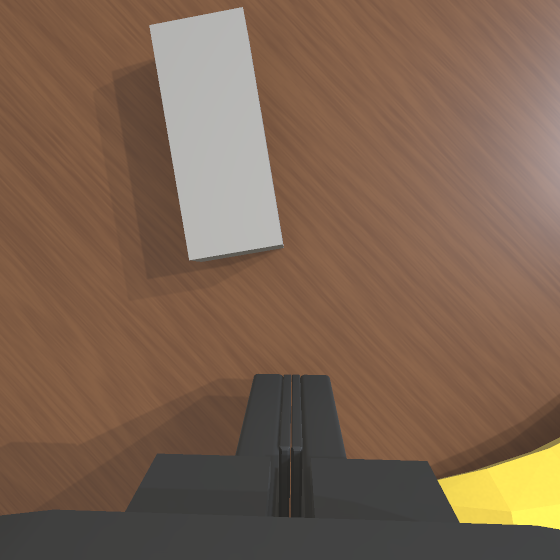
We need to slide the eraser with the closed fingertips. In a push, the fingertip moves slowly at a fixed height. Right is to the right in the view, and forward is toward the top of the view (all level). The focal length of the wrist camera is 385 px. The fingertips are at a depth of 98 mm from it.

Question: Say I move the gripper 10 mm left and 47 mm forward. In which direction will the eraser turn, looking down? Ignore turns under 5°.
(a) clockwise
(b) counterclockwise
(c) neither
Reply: c
